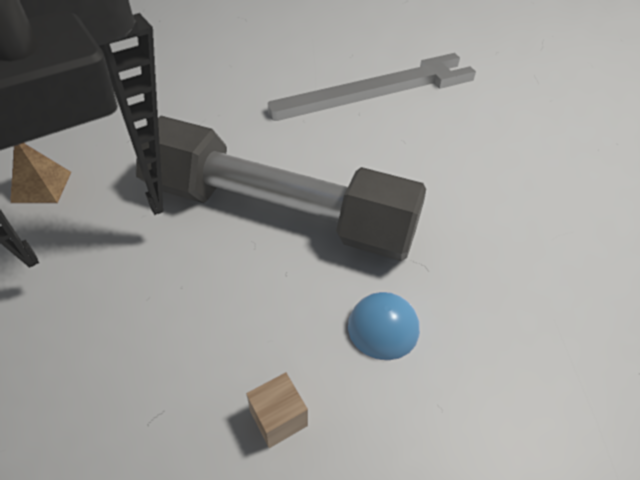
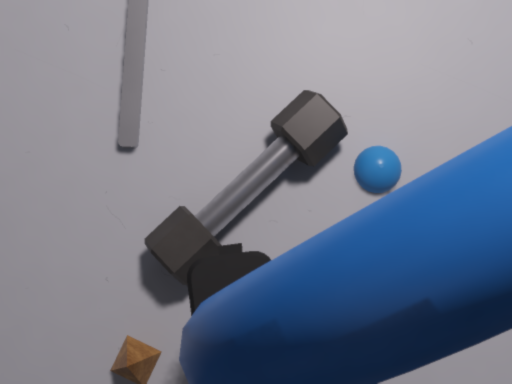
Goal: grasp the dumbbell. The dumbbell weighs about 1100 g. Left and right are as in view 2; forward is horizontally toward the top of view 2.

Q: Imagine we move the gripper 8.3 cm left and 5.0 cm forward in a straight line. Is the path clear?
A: No.
